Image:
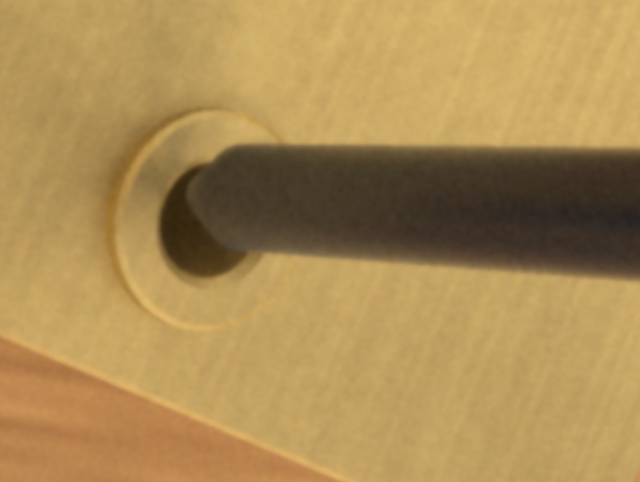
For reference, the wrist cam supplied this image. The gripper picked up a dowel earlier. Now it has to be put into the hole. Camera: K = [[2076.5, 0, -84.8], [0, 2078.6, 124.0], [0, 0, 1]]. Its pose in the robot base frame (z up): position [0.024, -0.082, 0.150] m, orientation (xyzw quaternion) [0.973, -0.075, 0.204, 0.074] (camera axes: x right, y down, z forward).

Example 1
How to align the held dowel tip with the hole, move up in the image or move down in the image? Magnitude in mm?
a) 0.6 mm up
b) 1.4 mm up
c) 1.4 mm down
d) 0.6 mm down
c
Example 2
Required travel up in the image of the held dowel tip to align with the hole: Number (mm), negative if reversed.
-1.4
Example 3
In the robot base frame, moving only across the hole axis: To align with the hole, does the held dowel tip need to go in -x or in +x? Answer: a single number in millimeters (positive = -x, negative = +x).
-2.0
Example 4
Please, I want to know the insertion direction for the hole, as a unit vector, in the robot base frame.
[0.00, 0.00, -1.00]
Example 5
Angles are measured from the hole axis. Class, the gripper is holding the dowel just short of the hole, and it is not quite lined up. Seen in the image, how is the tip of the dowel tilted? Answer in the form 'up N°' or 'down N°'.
down 8°
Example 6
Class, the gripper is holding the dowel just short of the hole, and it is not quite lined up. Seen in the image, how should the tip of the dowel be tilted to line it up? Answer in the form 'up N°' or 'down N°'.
up 8°
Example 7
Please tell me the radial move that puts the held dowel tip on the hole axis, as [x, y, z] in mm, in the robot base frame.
[2.0, -2.4, 0.0]
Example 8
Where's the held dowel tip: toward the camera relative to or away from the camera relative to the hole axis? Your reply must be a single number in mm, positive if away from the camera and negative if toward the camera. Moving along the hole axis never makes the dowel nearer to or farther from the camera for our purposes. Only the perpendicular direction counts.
-2.8
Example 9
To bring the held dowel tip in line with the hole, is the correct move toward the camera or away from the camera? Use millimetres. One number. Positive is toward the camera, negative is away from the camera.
-2.8
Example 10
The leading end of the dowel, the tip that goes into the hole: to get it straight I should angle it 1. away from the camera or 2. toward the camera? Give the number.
1
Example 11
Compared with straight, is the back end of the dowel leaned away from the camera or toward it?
Away from the camera
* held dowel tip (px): (200, 195)
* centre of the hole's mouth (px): (215, 221)
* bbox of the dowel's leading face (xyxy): [186, 177, 215, 214]
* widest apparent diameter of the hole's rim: 119 px
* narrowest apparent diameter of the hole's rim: 99 px
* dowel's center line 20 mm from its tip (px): (424, 205)
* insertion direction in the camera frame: [-0.41, -0.11, 0.91]
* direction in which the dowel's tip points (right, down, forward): [-0.53, 0.00, 0.85]
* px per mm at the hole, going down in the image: 14.9
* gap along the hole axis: 1.8 mm
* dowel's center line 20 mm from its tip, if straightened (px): (387, 246)
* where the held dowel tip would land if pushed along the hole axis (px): (186, 191)
